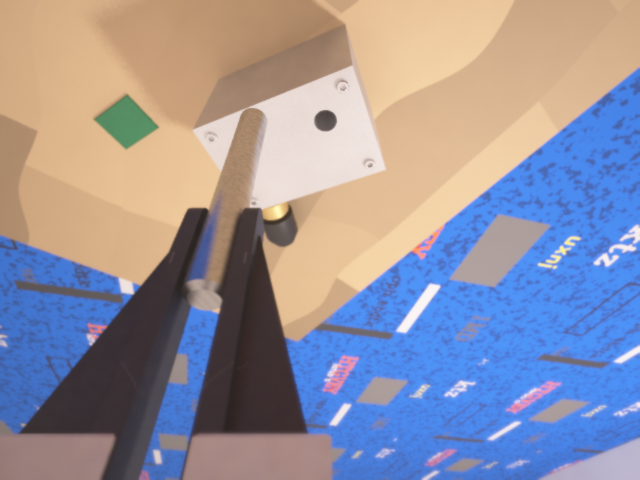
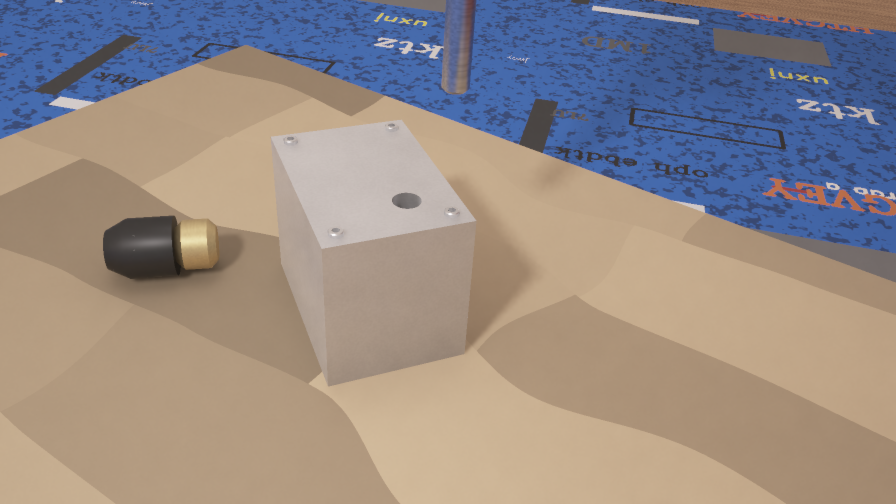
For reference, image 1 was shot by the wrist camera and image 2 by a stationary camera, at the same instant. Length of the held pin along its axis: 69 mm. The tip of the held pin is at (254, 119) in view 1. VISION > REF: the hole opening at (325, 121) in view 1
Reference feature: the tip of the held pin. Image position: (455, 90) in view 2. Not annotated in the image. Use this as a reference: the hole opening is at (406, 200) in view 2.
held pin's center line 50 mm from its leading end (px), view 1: (224, 227)
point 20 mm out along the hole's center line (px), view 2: (408, 141)
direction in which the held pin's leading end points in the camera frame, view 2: [-0.06, 0.81, 0.59]
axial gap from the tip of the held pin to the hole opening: 25.8 mm
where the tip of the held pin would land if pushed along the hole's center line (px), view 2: (450, 164)
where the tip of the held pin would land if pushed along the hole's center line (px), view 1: (263, 86)

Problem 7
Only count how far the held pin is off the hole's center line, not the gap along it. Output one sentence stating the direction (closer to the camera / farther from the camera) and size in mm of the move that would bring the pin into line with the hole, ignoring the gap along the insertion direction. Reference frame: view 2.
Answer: Move it 22.7 mm closer to the camera.

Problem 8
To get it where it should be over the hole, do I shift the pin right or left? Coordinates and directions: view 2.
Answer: left

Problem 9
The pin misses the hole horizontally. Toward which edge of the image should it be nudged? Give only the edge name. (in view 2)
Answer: left

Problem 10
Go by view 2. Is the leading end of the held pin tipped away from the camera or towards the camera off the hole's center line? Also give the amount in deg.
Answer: 0°

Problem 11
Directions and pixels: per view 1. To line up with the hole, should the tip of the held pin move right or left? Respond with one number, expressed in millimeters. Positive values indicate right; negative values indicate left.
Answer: 24.3

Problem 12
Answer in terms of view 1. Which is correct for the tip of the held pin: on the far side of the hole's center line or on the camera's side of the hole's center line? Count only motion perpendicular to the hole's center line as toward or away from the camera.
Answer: camera's side

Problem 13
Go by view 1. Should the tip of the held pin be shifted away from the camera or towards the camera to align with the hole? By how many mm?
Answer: away, 9.6 mm

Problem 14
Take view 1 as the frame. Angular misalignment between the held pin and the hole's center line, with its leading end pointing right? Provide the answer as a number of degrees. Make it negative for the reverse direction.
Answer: 0
